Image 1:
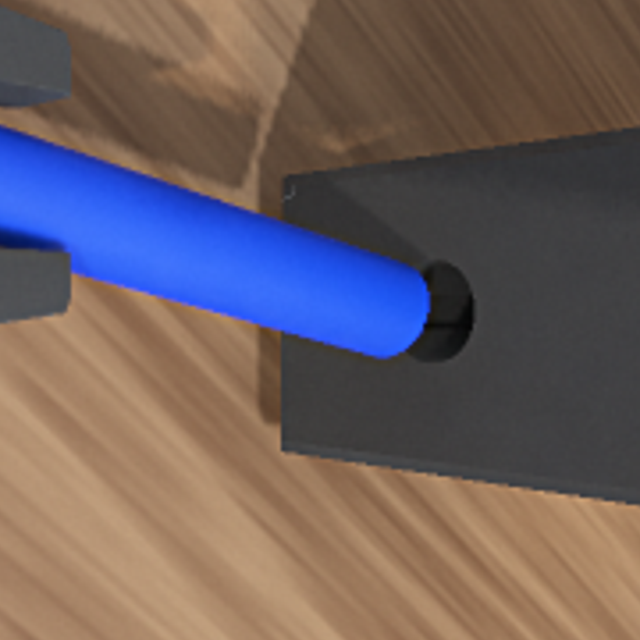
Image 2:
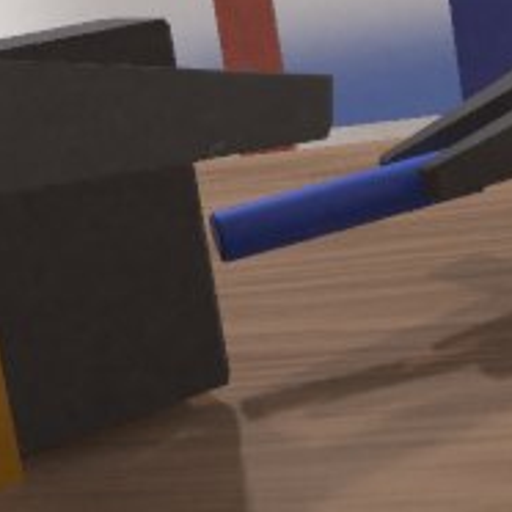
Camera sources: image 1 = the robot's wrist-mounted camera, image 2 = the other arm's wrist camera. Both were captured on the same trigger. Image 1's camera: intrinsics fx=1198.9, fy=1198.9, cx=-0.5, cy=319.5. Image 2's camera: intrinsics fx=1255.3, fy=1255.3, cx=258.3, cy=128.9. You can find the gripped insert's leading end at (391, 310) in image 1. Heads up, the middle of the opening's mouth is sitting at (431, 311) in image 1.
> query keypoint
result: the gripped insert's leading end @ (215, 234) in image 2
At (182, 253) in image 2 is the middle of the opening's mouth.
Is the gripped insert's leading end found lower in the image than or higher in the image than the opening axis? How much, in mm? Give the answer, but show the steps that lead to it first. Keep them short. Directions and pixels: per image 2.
Leading end at (215, 234), opening at (182, 253)
Gap along the axis ≈ 7.9 mm
Pushed straight in, it lands at (180, 244)
Its miss has a component of 9.6 px toward the top of the picture
Scale that way ≈ 4.91 px/mm
Offset = 9.6 / 4.91 = 2.0 mm
So: 2.0 mm higher

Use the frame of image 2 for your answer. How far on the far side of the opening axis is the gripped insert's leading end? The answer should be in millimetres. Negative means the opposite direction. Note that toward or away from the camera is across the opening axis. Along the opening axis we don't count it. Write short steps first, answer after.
Image 2: leading end at (215, 234), opening at (182, 253)
Image 1: leading end at (391, 310), opening at (431, 311)
Let g be the gap along the axis, d the offset away from image 2's camera, and s the offset downward in image 2
s ≈ -2.0 mm
In image 2 it looks 7.6 mm out along the axis: 0.94 g - 0.35 d = 7.6
In image 1 it looks -0.1 mm across the axis (down is positive): 0.97 d - 0.26 s = -0.1
Solving: g = 7.8 mm, d = -0.6 mm
So: -0.6

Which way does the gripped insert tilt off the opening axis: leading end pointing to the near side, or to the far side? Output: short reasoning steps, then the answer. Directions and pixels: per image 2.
Leading end at (215, 234)
30 mm back along its center line: (349, 197)
If it were straight, that would be at (339, 199)
The difference has a component of 13.6 px to the near side
At about 2.2 px/mm, that's 13.6 / 2.2 = 6.2 mm
Its rear end leans asin(6.2 / 30) = 12° that way, so its leading end points to the far side
So: far side

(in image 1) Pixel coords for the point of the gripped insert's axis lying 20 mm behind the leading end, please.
(242, 264)

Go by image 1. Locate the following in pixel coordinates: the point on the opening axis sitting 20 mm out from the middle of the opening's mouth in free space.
(282, 310)

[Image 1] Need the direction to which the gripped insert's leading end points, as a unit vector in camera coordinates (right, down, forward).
[0.83, 0.20, 0.52]

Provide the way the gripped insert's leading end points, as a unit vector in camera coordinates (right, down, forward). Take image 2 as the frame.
[-0.94, 0.24, -0.23]

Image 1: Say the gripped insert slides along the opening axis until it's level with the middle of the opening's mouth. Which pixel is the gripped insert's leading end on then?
(447, 310)

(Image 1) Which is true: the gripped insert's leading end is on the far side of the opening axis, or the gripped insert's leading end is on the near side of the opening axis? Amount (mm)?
2.0 mm to the near side

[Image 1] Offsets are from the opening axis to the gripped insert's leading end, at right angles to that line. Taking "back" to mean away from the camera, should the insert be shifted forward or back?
back
